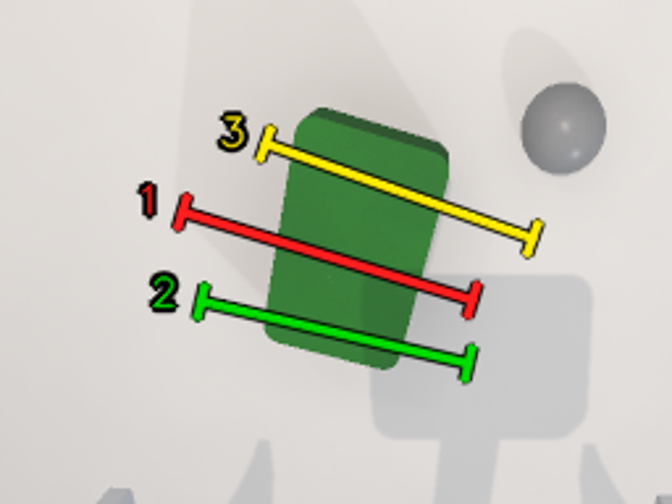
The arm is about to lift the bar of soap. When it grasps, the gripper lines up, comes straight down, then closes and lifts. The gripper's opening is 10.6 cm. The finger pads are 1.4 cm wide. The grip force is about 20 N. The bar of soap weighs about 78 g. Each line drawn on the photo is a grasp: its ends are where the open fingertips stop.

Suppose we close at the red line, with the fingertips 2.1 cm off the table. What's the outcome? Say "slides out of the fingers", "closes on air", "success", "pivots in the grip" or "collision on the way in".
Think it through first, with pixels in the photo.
Open fingertips: (182, 212) and (472, 300)
Way in: clear.
The fingers overlap it by 0.3 cm from their tips.
Width at the pads: 5.1 cm
Once gripped, the pads press on it head-on.
Weight: about 78 g
Center of mass: (354, 244), 0.4 cm horizontally from the middle of where it's gripped
The pads can hold that.
Answer: success
